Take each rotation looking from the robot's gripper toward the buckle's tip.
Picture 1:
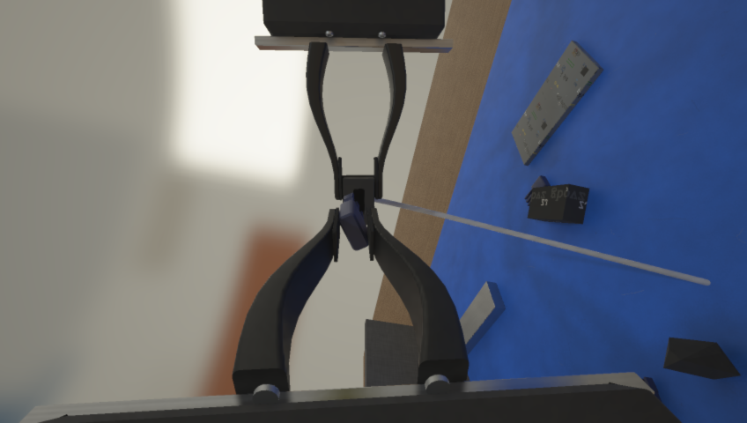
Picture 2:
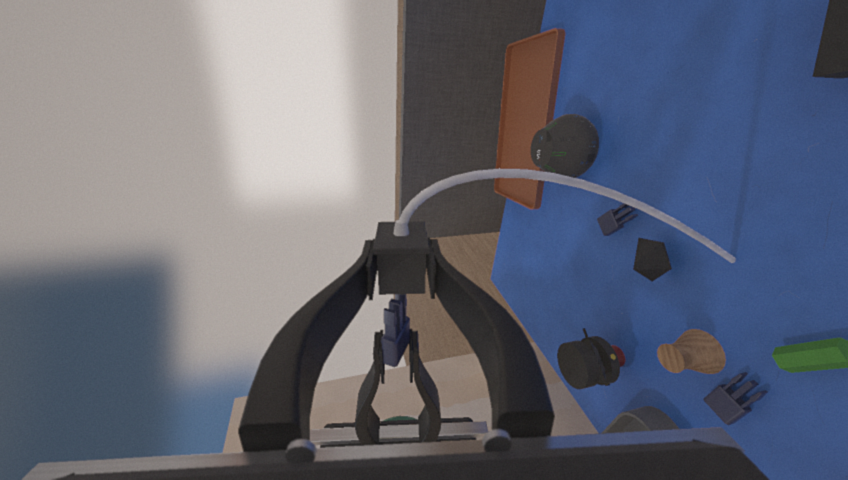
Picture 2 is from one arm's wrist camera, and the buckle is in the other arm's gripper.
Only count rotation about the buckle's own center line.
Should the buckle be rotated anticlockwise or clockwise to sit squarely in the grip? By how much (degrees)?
24° clockwise
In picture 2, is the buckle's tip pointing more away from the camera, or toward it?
toward
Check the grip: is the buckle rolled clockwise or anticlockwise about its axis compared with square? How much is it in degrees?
24° anticlockwise
